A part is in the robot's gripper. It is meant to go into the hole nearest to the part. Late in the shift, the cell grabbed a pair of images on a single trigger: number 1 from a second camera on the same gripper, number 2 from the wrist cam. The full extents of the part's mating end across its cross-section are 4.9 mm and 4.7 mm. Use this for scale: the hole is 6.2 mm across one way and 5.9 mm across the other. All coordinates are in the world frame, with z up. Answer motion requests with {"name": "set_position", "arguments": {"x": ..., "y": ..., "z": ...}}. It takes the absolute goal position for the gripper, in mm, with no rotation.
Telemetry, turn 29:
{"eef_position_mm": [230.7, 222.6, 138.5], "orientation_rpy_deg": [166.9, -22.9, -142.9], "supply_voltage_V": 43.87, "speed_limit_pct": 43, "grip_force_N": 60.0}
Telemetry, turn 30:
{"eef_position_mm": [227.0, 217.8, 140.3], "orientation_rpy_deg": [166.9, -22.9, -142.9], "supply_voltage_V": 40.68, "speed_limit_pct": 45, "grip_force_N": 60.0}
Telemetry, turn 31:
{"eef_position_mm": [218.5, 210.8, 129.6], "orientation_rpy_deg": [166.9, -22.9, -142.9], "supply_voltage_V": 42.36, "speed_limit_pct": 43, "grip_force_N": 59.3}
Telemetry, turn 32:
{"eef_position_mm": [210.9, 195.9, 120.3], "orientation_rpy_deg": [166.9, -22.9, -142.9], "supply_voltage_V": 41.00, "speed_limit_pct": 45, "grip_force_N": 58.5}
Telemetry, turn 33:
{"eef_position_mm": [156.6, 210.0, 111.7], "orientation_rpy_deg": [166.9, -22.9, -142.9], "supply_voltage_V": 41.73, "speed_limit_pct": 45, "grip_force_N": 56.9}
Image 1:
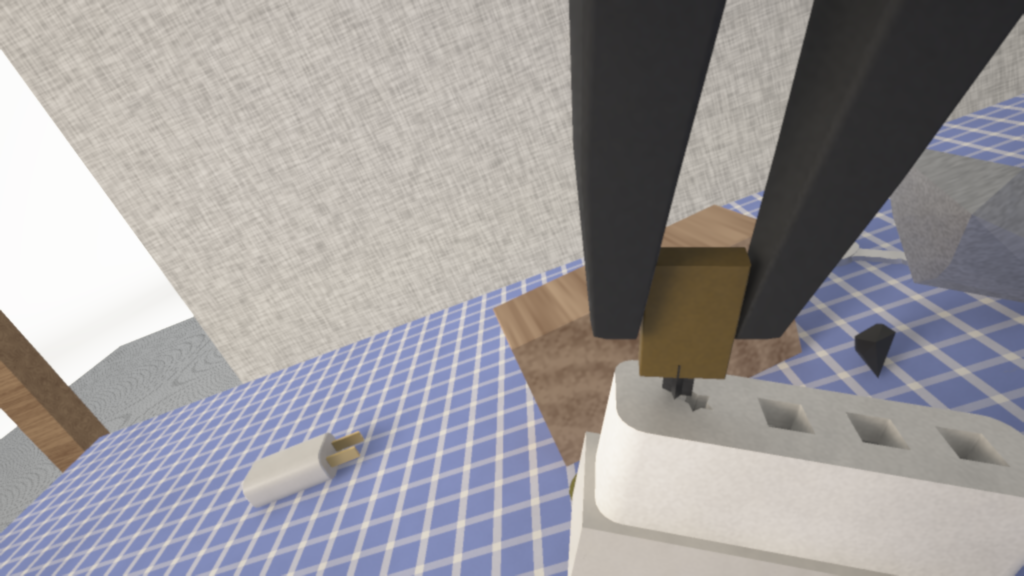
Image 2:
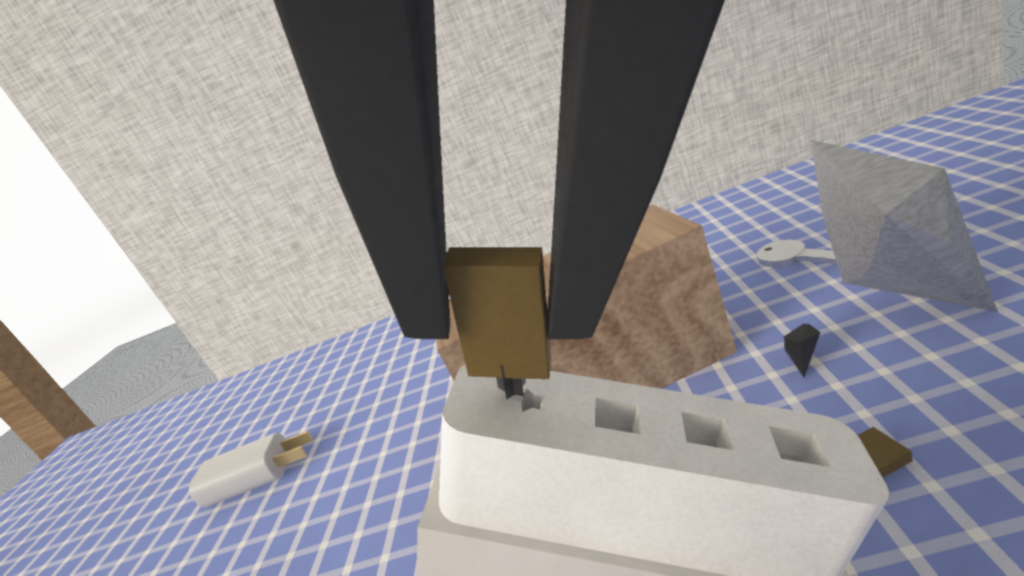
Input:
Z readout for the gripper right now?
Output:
111.7 mm
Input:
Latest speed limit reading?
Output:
45%
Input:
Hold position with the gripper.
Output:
{"name": "set_position", "arguments": {"x": 156.6, "y": 210.0, "z": 111.7}}
